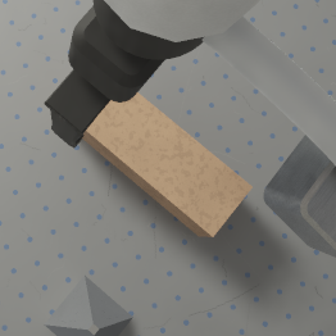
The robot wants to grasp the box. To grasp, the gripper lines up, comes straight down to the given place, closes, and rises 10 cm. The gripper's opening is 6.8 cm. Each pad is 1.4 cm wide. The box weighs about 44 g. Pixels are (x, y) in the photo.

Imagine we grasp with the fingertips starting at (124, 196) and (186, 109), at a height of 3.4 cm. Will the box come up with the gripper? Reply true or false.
true
